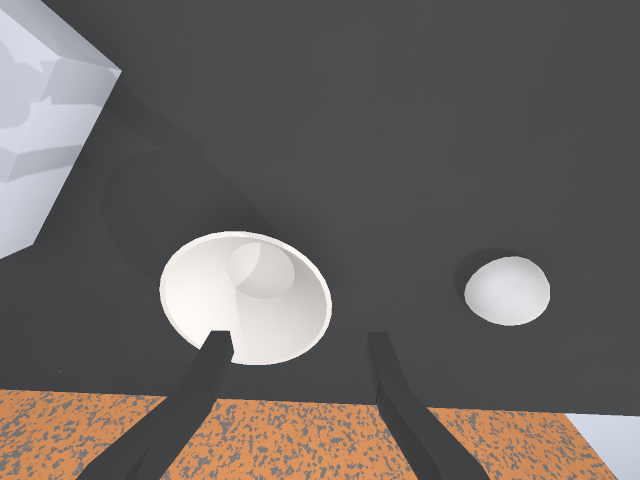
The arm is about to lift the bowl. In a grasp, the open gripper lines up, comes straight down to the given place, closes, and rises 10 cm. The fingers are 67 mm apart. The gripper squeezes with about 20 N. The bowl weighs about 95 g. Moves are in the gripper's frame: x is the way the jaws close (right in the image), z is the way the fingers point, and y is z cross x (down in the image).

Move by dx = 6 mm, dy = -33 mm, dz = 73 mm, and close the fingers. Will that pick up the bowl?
No.
